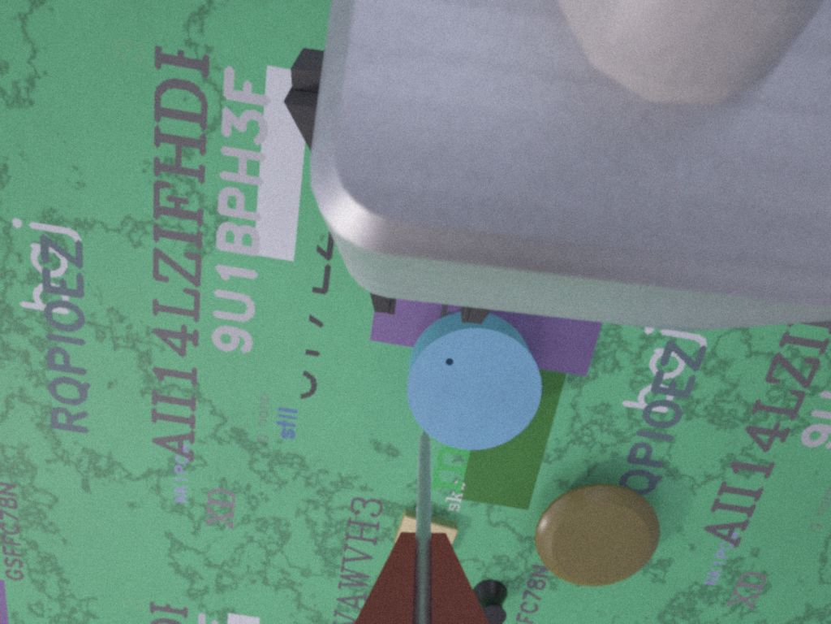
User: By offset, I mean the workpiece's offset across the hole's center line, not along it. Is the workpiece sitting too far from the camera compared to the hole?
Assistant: No

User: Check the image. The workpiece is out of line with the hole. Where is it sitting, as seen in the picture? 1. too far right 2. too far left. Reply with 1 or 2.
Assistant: 2

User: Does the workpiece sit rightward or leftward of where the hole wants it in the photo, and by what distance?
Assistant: Leftward, 10.8 mm

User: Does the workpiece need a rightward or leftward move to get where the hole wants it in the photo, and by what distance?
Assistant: Rightward, 10.8 mm
